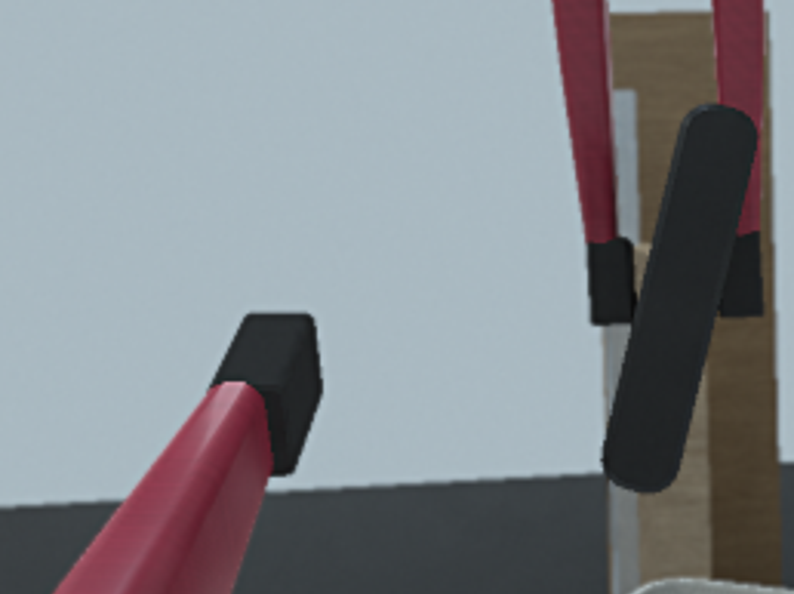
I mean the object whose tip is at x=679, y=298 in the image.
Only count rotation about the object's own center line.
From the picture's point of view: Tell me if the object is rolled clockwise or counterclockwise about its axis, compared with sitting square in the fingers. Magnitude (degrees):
17° clockwise
